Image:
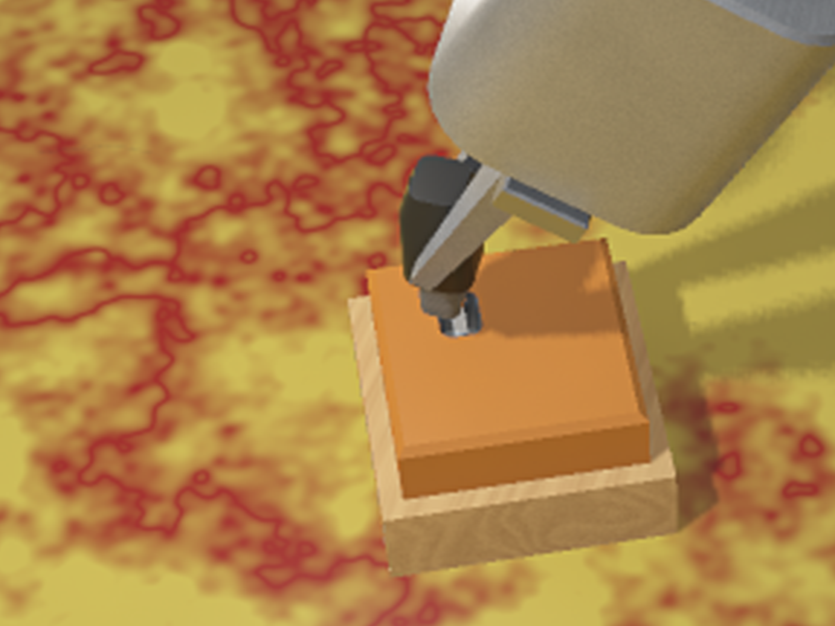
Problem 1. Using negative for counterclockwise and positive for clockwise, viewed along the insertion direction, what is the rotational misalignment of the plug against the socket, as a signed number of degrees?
+23°
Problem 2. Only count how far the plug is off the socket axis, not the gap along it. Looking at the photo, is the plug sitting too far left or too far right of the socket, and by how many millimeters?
Too far left, 2 mm
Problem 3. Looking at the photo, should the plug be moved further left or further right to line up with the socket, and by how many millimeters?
Further right, 2 mm
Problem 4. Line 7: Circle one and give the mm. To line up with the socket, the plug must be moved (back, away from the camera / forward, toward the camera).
Back, away from the camera, 4 mm
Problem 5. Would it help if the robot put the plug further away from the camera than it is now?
Yes
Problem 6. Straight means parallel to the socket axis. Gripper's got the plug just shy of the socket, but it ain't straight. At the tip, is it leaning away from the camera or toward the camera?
Away
